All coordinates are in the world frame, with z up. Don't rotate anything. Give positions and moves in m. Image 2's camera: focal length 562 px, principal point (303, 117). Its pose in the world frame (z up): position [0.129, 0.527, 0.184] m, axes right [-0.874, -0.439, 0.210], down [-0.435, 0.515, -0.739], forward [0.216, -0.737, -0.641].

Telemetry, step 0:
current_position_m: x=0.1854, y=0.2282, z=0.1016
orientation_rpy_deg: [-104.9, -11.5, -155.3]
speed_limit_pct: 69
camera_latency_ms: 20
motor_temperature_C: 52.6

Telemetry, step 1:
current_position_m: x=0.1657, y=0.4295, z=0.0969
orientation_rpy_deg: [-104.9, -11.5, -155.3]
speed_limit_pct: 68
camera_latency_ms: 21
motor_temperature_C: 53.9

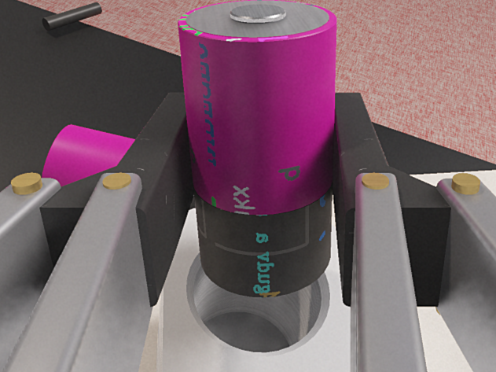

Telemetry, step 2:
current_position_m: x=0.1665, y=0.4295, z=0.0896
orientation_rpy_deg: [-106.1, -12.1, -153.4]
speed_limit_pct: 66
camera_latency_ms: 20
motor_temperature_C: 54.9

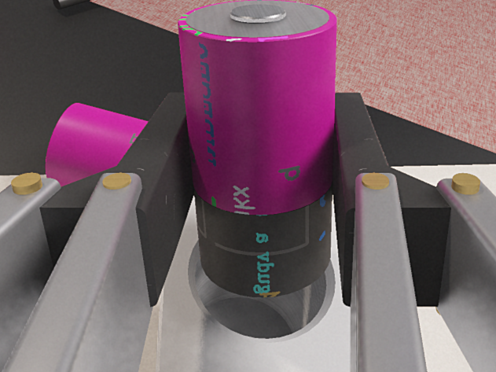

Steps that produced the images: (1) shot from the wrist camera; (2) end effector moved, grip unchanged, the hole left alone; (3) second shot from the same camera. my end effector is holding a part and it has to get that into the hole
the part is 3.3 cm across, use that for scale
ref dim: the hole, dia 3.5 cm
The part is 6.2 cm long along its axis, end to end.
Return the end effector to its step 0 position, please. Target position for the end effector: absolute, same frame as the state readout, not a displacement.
x=0.1854, y=0.2282, z=0.1016
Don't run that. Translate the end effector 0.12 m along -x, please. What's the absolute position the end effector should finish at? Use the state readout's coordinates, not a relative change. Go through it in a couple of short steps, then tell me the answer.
Now at x=0.1665, y=0.4295, z=0.0896
Move by x=-0.1200, y=0.0000, z=0.0000
x: 0.1665 - 0.1200 = 0.0465
y: 0.4295 + 0.0000 = 0.4295
z: 0.0896 + 0.0000 = 0.0896
Answer: x=0.0465, y=0.4295, z=0.0896
